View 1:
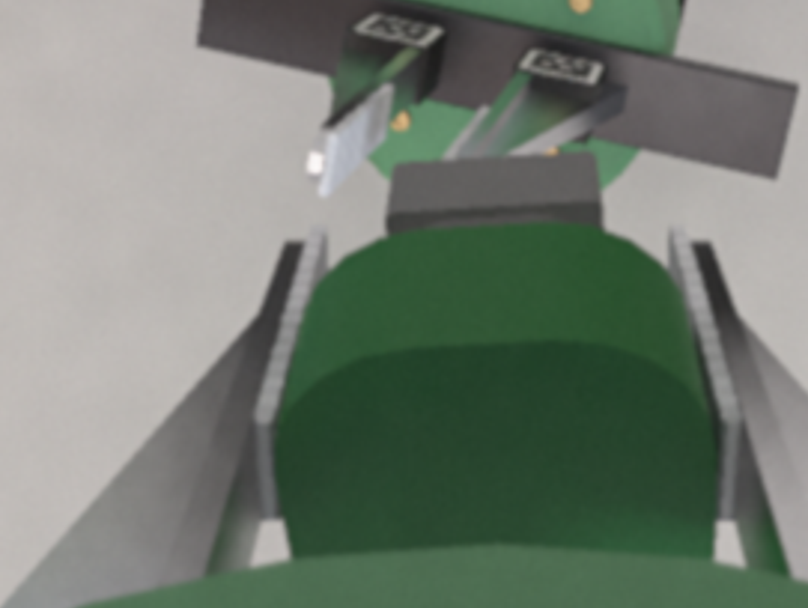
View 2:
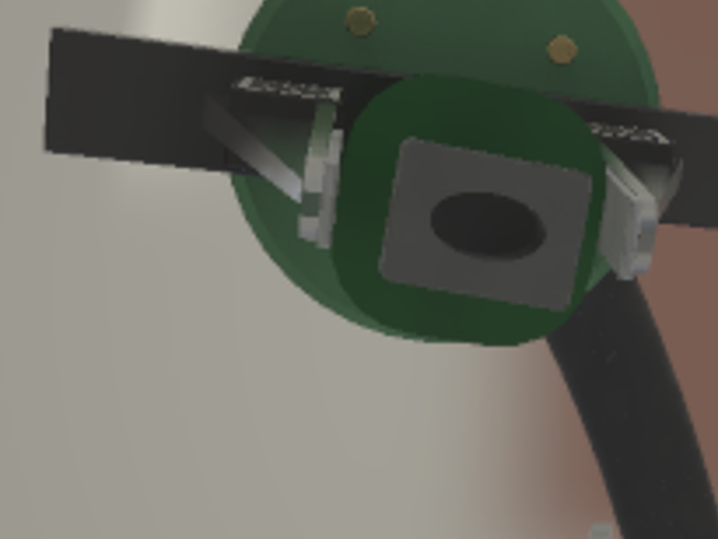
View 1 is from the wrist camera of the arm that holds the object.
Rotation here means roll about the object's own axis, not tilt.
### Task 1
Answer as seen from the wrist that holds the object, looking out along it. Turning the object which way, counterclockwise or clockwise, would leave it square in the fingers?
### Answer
clockwise

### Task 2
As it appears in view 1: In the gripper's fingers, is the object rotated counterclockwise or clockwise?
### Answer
counterclockwise

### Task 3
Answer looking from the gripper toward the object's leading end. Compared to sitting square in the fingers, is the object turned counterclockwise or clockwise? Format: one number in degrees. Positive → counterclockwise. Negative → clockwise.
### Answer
4
